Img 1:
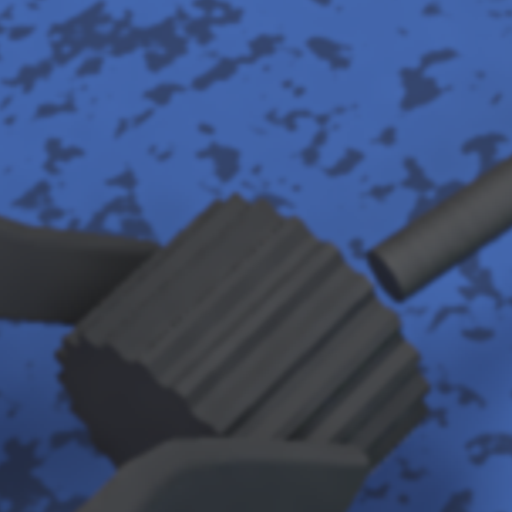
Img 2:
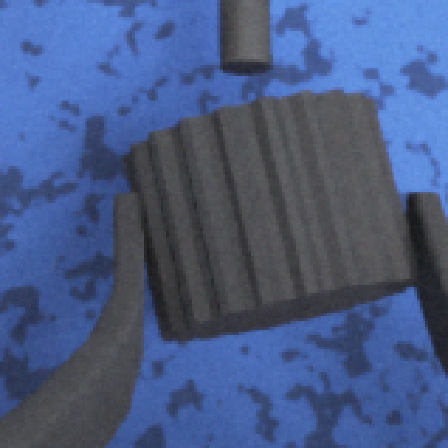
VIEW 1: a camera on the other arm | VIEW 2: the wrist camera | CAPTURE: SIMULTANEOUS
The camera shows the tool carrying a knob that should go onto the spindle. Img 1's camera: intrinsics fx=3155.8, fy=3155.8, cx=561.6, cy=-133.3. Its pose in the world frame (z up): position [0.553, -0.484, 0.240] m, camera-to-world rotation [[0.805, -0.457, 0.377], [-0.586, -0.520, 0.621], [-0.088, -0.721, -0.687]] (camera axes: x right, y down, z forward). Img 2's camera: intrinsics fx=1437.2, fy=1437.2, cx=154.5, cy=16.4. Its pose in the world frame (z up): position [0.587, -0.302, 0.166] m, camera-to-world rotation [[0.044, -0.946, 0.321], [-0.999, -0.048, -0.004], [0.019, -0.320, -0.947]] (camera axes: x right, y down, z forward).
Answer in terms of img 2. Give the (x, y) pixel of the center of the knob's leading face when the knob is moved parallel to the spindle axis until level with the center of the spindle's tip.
(246, 64)
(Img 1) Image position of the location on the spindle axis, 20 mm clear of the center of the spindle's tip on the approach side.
(207, 396)
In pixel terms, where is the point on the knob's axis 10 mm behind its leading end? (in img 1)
(241, 384)
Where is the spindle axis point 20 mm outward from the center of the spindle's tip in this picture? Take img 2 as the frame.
(251, 249)
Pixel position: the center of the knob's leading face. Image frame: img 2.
(248, 131)
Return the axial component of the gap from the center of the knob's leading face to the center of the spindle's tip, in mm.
7.5
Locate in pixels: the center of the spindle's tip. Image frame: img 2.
(246, 68)
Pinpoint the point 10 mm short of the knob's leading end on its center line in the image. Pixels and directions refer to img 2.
(269, 221)
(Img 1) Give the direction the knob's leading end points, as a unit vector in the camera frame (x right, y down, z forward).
[0.63, -0.58, 0.52]
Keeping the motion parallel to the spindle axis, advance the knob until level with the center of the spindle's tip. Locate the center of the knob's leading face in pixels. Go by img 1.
(382, 267)
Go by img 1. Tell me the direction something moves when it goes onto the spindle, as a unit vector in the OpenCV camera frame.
[0.77, -0.48, 0.41]
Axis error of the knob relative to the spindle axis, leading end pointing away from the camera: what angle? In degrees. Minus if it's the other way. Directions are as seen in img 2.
-1.2
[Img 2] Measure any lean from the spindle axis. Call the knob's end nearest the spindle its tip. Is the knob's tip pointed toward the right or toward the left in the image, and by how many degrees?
Toward the left, 11.5°
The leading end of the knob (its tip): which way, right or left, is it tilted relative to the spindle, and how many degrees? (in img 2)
Left, 11.5°
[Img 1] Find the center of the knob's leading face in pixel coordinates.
(316, 312)
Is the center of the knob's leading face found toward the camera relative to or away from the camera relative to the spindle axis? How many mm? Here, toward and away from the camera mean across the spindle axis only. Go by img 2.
1.3 mm toward
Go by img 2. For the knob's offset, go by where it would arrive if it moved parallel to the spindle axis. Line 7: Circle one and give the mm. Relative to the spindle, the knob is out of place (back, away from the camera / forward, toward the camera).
Forward, toward the camera, 1.3 mm
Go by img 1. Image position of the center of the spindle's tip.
(384, 277)
